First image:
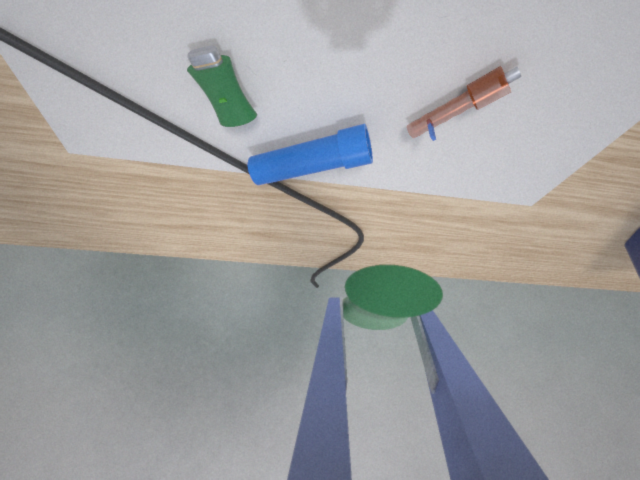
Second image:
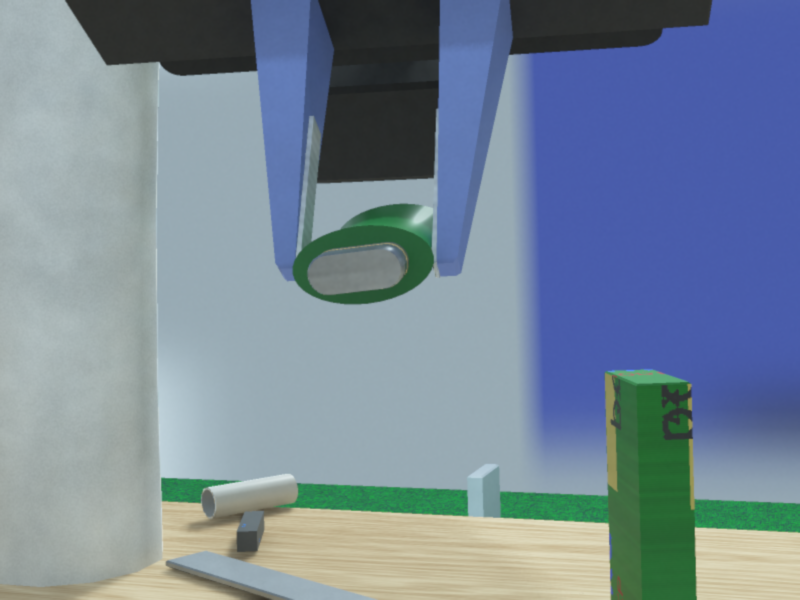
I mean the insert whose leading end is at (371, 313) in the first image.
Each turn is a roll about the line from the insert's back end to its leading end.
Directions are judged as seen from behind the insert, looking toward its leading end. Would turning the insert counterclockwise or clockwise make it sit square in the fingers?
counterclockwise
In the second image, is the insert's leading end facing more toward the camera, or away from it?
toward
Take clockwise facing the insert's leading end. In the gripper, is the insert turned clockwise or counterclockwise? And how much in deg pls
counterclockwise, 5.0°
